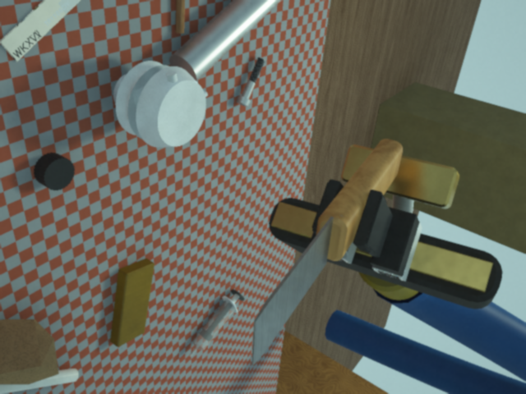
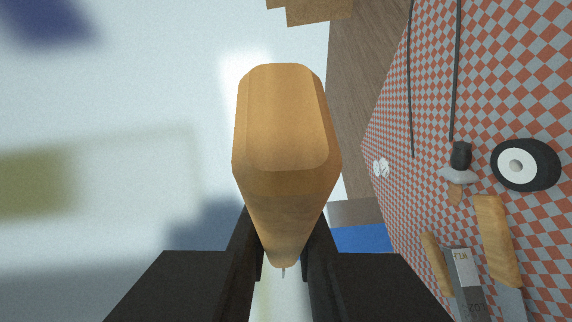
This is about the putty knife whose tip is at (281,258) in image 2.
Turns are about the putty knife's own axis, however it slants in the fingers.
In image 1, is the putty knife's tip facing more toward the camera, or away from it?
Toward
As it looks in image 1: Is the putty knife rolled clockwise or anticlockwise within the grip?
Clockwise
